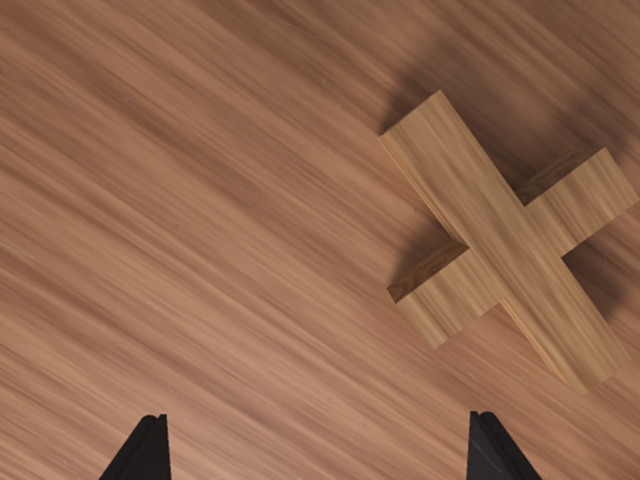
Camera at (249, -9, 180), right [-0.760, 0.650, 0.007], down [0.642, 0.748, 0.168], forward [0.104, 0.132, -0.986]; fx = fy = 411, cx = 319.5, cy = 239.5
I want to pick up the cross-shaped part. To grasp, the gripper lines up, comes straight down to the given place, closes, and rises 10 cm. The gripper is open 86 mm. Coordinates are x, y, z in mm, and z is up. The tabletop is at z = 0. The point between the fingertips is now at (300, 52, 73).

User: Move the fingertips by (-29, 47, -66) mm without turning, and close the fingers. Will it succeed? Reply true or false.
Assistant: false

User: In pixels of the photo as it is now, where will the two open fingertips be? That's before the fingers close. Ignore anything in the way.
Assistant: (340, 385) and (529, 383)

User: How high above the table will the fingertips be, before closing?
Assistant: 8 mm
